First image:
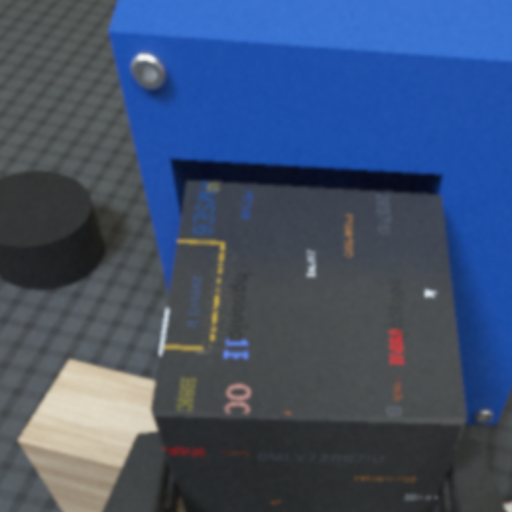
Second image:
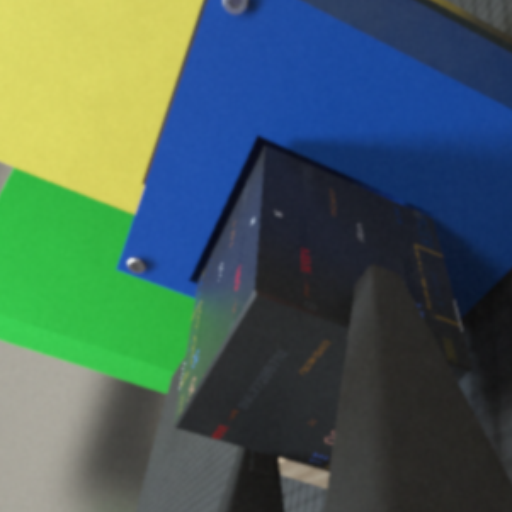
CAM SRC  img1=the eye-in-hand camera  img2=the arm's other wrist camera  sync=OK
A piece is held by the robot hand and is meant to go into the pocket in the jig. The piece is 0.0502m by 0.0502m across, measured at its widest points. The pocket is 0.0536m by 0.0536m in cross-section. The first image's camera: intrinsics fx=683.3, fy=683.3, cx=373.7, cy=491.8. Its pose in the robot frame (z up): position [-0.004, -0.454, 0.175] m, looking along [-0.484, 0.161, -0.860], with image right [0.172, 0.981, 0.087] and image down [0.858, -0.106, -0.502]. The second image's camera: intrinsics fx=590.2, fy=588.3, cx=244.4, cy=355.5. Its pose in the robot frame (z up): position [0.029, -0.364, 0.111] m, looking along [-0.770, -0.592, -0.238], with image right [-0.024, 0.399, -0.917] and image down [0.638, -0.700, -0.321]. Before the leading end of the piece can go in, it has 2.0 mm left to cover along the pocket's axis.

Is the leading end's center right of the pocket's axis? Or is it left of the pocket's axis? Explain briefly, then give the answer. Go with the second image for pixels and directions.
Leading end at (307, 251), pocket at (303, 250)
Gap along the axis ≈ 2.0 mm
Pushed straight in, it lands at (307, 247)
Its miss has a component of 4.4 px right
Scale that way ≈ 3.41 px/mm
Offset = 4.4 / 3.41 = 1.3 mm
Answer: Right
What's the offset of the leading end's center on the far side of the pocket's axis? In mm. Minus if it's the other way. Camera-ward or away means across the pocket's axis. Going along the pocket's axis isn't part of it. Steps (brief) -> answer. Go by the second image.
The second image: leading end at (307, 251), pocket at (303, 250)
The first image: leading end at (314, 281), pocket at (308, 272)
Let g be the gap along the axis, d the offset away from the second image's camera, and s the offset to the right in the second image
s ≈ 1.3 mm
In the second image it looks 0.3 mm out along the axis: 0.6 g + 0.8 d = 0.3
In the first image it looks 1.5 mm across the axis (right is positive): -0.89 d + 0.46 s = 1.5
Solving: g = 1.9 mm, d = -1.0 mm
Answer: -1.0
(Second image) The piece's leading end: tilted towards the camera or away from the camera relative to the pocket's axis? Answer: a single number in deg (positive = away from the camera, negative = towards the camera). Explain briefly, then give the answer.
Leading end at (307, 251)
50 mm back along its center line: (310, 382)
If it were straight, that would be at (306, 380)
The difference has a component of 1.9 px away from the camera
At about 2.77 px/mm, that's 1.9 / 2.77 = 0.7 mm
Its tail end leans asin(0.7 / 50) = 1° that way, so its leading end points towards the camera
Answer: -1
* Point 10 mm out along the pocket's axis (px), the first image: (307, 303)
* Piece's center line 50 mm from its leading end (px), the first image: (311, 467)
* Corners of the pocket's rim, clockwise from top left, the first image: (169, 158), (443, 174), (408, 354), (204, 348)
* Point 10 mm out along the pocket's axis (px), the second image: (302, 271)
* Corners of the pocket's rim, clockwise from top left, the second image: (257, 134), (435, 214), (337, 336), (188, 280)
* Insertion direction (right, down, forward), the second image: [0.08, -0.73, 0.68]
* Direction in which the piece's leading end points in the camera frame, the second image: [0.06, -0.74, 0.67]
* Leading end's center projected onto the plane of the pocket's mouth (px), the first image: (314, 275)
